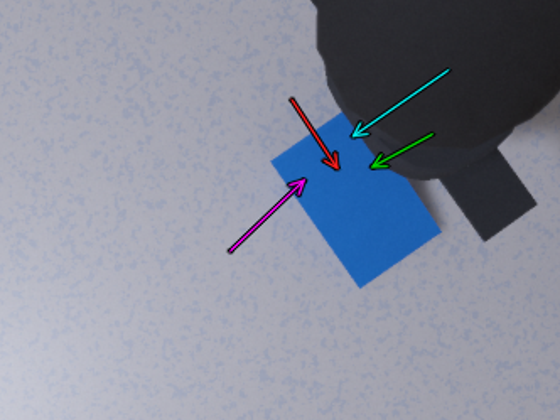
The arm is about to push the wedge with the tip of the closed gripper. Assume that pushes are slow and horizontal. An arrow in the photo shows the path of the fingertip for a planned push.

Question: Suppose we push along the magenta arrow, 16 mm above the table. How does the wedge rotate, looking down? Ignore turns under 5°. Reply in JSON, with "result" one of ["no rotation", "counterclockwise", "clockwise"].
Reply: {"result": "clockwise"}
